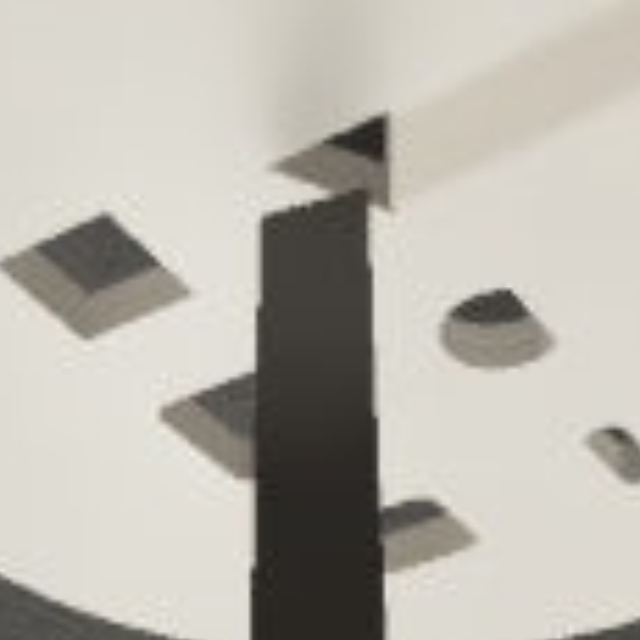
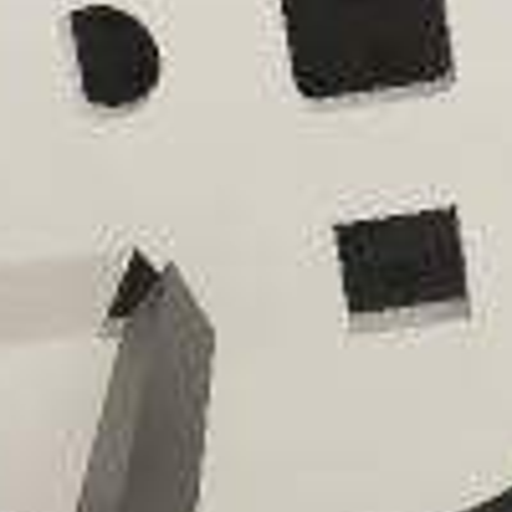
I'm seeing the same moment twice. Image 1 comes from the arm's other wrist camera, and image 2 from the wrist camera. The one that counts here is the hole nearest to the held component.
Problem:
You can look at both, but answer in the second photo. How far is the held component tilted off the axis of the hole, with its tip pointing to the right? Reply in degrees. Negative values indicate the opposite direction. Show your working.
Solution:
Tip at x=169, y=306
30 mm back along its center line: x=145, y=437
If it were straight, that would be at x=135, y=438
The difference has a component of 8.5 px to the right
At about 11.64 px/mm, that's 8.5 / 11.64 = 0.7 mm
Its tail end leans asin(0.7 / 30) = 1° that way, so its tip points to the left
Final answer: -1
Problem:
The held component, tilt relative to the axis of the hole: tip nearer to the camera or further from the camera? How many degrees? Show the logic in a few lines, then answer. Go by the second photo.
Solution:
If it were straight, the held component would be seen about 24° from end-on
It's seen about 23° from end-on
Its tail end leans 24 - 23 = 1° nearer to the camera, so its tip points further from the camera
Final answer: 1° further
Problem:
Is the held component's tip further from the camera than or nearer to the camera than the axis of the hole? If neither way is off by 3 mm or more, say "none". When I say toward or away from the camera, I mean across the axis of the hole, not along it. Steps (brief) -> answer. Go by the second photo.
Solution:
The second photo: tip at x=169, y=306, hole at x=146, y=305
The first photo: tip at x=326, y=221, hole at x=348, y=165
Let g be the gap along the axis, d the offset away from the second photo's camera, and s the offset to the right in the second photo
s ≈ 2.4 mm
In the second photo it looks -0.6 mm out along the axis: 0.41 g + 0.91 d - 0.02 s = -0.6
In the first photo it looks 4.8 mm out along the axis: 0.71 g - 0.7 d + 0.08 s = 4.8
Solving: g = 4.1 mm, d = -2.4 mm
Final answer: none
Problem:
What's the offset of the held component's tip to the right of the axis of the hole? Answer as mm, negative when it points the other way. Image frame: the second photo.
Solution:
+2.4
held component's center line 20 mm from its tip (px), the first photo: x=329, y=413
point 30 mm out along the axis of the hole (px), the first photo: x=365, y=454
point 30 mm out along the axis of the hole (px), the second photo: x=108, y=433
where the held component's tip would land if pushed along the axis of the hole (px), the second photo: x=173, y=292
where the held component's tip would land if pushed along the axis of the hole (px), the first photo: x=325, y=187
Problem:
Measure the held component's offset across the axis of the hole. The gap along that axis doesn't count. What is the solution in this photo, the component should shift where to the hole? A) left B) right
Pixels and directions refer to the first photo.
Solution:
B
